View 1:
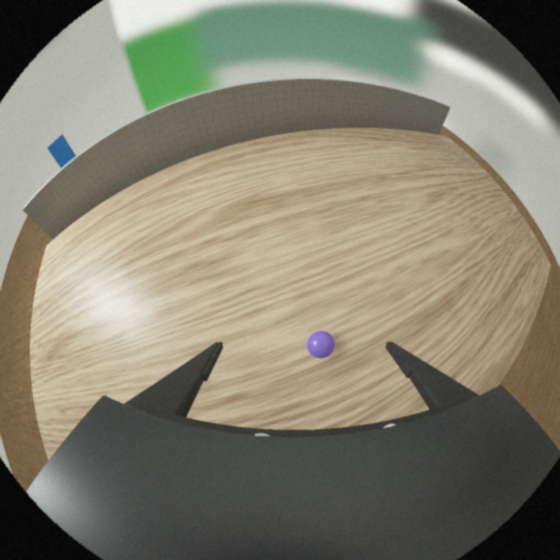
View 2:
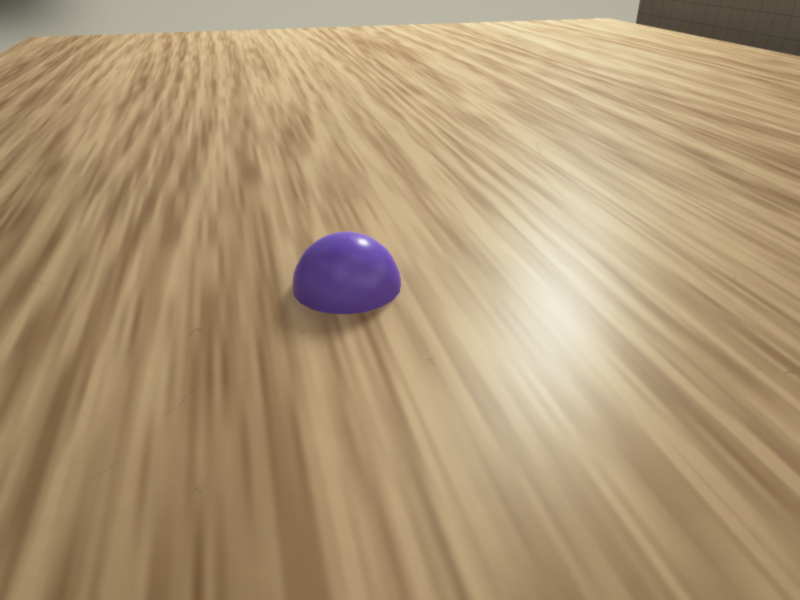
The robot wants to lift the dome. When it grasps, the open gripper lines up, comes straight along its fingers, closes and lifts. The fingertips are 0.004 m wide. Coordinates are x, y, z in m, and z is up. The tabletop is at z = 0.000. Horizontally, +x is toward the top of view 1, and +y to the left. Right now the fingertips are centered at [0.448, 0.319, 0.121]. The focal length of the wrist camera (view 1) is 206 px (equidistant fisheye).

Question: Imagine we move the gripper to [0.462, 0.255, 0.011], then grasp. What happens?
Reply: A finger hits the dome on the way in.

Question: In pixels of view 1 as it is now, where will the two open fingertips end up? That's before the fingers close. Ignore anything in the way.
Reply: [312, 344] and [389, 340]

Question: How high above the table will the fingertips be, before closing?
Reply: 0.011 m
